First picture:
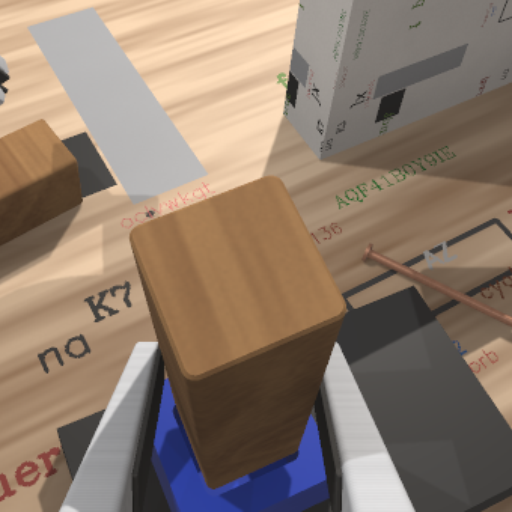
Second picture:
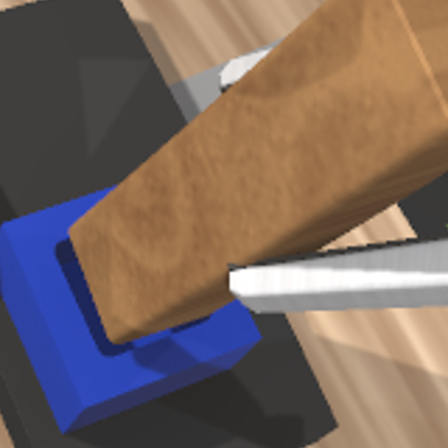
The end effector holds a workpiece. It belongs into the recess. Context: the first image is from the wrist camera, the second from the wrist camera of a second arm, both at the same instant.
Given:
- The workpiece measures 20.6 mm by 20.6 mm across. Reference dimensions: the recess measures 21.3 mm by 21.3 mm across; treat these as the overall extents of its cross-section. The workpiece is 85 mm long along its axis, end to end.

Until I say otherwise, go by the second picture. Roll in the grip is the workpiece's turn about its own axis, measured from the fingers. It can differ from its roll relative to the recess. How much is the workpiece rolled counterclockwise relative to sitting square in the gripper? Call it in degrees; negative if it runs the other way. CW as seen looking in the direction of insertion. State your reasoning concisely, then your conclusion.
Across its lower end, its midline runs from (119, 215) to (162, 328)
Square in the fingers, that would run from (140, 214) to (140, 329)
So it's rolled about 23° counterclockwise
Final answer: 23

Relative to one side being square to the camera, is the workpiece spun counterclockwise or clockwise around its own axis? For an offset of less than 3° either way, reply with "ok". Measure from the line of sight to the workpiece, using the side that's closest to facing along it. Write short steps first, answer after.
Across its lower end, its midline runs from (119, 215) to (162, 328)
Square to the camera, that would run from (106, 220) to (175, 321)
So it's rolled about 16° clockwise
Final answer: Clockwise

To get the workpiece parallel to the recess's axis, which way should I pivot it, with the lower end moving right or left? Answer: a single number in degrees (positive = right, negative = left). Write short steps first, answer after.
Lower end at (140, 271)
50 mm back along its center line: (309, 150)
If it were straight, that would be at (244, 119)
The difference has a component of 62.6 px right
At about 7.08 px/mm, that's 62.6 / 7.08 = 8.8 mm
Its tail end leans asin(8.8 / 50) = 10° that way, so its lower end points left
Final answer: 10

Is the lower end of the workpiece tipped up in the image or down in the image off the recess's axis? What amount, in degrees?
Up, 4°

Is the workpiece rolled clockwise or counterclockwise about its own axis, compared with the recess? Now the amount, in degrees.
Clockwise, 1°

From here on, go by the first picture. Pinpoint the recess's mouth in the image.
(234, 431)

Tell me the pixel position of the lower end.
(236, 422)

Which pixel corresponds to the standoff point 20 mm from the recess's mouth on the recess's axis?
(240, 390)

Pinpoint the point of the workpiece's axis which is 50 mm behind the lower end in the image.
(235, 353)

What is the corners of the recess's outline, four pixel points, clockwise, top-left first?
(169, 405), (258, 369), (302, 457), (209, 499)

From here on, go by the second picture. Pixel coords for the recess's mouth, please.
(133, 281)

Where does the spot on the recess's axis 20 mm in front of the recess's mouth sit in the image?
(168, 231)

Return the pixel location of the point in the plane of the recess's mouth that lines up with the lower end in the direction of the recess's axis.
(133, 281)

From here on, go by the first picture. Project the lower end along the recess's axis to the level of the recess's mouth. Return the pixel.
(234, 431)
